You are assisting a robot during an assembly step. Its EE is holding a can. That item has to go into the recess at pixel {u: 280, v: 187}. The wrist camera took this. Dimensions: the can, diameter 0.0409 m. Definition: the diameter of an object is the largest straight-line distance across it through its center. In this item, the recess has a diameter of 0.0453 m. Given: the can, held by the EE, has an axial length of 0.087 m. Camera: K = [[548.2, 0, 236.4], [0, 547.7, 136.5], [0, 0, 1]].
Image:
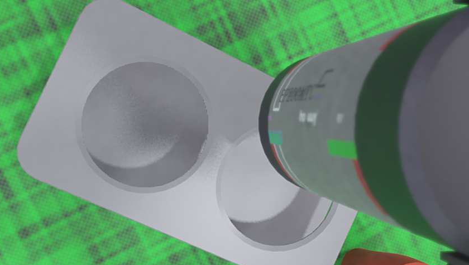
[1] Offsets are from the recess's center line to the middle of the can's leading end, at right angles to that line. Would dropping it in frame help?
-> Yes
